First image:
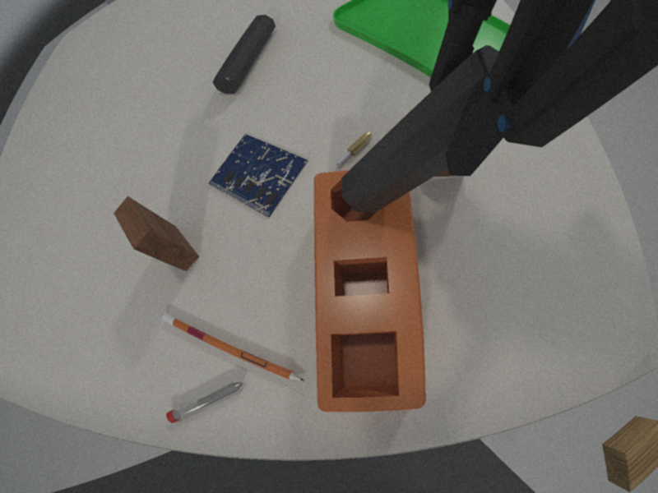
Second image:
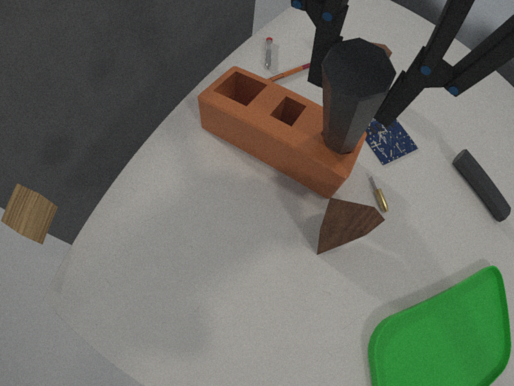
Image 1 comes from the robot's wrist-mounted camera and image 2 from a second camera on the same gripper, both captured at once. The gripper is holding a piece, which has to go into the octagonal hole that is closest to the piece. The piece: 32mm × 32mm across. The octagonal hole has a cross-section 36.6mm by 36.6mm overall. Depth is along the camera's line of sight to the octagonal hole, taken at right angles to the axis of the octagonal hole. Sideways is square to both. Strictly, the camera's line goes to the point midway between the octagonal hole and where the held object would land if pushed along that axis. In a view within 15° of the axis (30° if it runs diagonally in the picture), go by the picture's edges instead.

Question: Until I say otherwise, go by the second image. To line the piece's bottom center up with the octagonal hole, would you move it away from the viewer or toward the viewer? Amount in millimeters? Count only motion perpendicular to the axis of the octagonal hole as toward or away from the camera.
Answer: 4.9 mm away
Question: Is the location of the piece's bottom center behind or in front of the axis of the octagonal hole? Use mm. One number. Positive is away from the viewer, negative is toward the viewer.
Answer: -4.9
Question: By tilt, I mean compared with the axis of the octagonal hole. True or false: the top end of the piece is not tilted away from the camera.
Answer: True
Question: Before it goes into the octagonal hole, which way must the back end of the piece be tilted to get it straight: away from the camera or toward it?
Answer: The back end must be tilted 30° away from the camera.
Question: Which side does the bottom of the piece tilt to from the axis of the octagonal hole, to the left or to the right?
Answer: Right
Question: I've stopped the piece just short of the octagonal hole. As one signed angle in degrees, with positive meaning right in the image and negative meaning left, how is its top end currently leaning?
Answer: -4°
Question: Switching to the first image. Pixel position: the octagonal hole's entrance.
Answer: [356, 196]
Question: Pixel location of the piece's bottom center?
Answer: [362, 191]
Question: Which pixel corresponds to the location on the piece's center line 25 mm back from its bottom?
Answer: [380, 177]
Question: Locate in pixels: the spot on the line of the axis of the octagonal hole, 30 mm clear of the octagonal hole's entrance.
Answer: [352, 176]
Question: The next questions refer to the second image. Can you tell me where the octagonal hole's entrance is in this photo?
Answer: [339, 138]
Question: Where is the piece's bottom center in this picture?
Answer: [340, 136]
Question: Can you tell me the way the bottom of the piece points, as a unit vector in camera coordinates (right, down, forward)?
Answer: [0.25, 0.02, 0.97]
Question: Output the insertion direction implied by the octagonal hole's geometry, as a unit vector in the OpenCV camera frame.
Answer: [-0.09, 0.42, 0.90]
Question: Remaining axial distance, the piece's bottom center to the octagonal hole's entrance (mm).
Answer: 8.0 mm
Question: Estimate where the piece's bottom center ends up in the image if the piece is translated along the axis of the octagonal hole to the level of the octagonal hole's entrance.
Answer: [337, 141]
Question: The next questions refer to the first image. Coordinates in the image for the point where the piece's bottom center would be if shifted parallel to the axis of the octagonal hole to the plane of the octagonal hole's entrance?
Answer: [363, 196]
